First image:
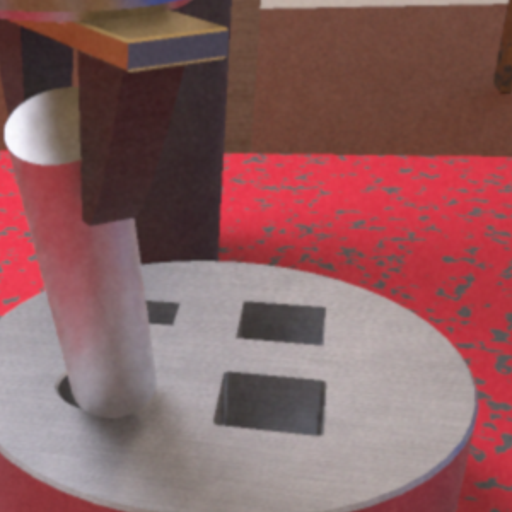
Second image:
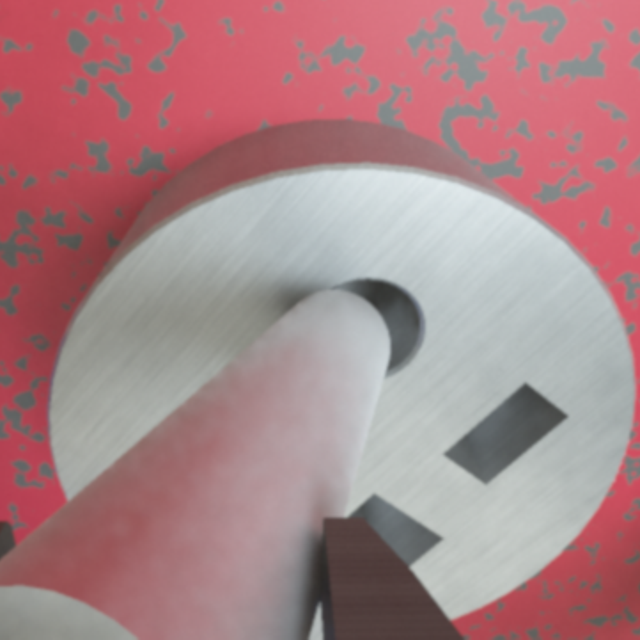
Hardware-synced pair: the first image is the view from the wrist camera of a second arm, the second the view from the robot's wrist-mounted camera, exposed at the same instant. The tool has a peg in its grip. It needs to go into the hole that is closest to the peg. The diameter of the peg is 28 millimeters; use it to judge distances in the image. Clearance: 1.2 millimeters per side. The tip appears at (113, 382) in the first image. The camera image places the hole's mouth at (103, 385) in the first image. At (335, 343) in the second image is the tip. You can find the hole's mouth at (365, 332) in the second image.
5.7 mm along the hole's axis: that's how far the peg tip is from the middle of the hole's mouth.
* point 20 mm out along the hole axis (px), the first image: (102, 333)
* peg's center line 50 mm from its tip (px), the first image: (93, 281)
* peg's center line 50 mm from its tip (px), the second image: (281, 427)
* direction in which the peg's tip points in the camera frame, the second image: [0.27, -0.06, 0.96]
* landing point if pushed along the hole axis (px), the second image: (333, 331)
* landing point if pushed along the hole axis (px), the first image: (114, 397)

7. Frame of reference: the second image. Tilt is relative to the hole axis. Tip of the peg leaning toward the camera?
No

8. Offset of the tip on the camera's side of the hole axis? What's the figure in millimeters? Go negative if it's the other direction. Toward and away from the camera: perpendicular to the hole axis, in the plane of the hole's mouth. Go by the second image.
2

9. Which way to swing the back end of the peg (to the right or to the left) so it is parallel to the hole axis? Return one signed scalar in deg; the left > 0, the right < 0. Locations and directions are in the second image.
-12

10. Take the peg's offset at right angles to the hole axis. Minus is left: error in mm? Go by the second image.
-8 mm

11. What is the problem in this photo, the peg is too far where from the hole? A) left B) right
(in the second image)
A
